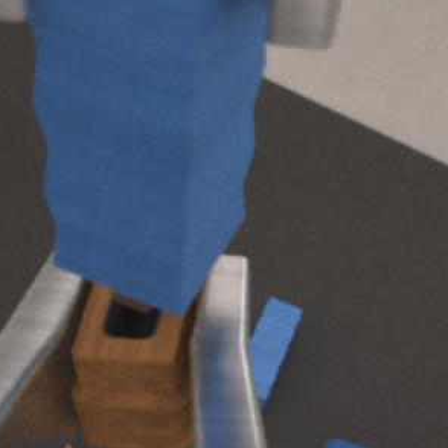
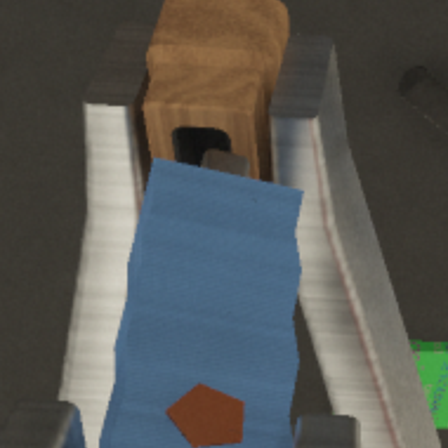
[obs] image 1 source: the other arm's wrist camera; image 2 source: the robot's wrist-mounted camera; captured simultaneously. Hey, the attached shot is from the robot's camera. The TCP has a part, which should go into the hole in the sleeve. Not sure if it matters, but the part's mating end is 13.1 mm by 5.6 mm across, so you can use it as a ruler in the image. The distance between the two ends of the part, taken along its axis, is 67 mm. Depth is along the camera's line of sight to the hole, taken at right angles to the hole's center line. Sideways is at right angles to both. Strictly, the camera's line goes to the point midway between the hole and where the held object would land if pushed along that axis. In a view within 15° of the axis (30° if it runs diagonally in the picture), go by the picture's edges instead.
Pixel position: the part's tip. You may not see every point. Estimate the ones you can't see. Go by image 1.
(153, 274)
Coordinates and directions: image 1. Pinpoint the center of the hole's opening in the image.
(139, 294)
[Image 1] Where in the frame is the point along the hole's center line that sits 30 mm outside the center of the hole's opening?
(113, 135)
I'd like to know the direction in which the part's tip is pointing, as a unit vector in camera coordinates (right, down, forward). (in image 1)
[-0.20, 0.70, 0.69]
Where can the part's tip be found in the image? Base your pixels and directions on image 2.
(217, 188)
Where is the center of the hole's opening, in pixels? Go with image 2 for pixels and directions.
(205, 171)
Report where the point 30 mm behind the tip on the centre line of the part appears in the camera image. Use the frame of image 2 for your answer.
(199, 372)
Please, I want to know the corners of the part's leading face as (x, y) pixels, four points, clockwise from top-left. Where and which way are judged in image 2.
(206, 147), (250, 157), (227, 226), (186, 217)
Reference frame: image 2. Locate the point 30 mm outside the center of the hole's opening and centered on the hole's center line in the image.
(160, 348)
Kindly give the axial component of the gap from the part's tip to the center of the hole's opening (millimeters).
4 mm
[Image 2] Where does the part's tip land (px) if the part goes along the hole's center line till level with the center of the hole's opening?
(222, 167)
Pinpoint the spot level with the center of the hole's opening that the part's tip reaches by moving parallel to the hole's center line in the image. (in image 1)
(156, 291)
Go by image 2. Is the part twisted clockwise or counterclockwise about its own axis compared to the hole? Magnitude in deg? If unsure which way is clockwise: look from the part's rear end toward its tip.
Clockwise, 17 degrees
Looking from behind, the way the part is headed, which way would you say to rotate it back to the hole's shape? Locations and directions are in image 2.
Counterclockwise.
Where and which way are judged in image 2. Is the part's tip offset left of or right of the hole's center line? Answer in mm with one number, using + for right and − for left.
2
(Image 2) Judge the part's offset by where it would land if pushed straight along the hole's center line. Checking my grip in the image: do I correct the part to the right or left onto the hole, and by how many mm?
Left, 2 mm
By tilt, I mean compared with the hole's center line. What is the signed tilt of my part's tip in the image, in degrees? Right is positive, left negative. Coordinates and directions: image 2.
-5°
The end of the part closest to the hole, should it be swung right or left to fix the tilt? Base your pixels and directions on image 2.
It should be swung right.
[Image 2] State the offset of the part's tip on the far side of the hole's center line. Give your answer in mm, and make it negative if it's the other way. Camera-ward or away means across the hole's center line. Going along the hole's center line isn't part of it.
-1
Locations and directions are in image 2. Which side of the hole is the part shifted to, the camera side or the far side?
The camera side, 1 mm.
